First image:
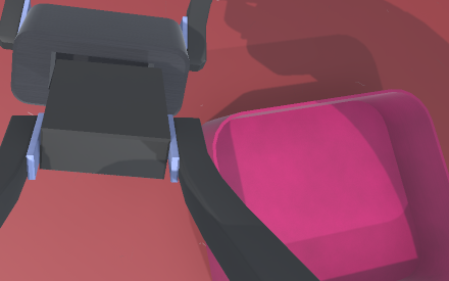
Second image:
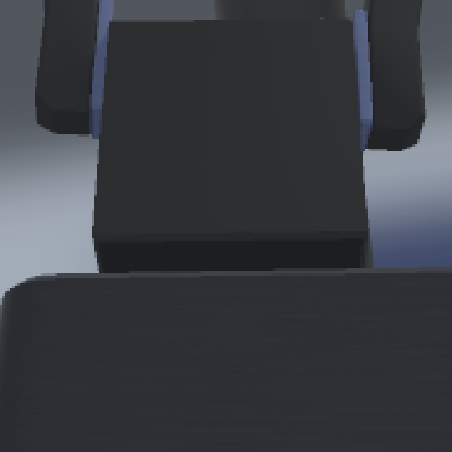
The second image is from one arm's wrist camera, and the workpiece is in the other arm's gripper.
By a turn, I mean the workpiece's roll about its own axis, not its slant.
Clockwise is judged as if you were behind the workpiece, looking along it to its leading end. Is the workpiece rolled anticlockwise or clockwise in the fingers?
clockwise
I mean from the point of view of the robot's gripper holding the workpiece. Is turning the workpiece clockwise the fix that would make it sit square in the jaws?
no
